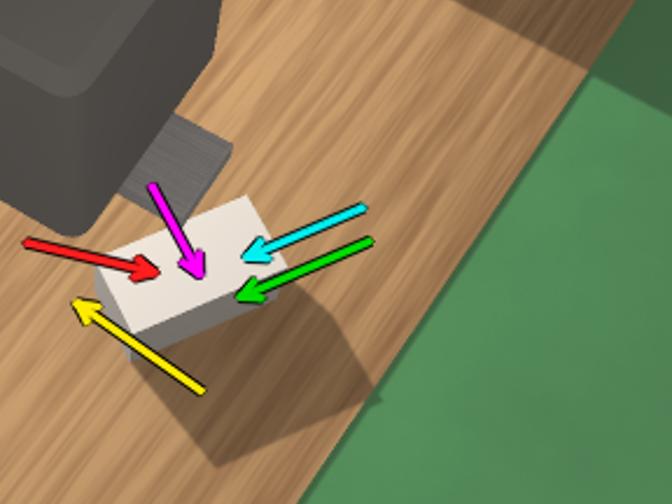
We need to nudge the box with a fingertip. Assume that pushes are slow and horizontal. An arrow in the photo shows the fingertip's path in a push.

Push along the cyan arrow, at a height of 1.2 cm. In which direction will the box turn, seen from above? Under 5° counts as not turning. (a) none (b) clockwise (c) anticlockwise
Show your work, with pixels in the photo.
The push goes from [362, 207] to [247, 257].
In the photo, it goes mostly left.
The center of mass is at [188, 279].
The push's line passes through the center of mass.
Pushing left, through the center of mass, slides it with almost no turn.
Answer: a
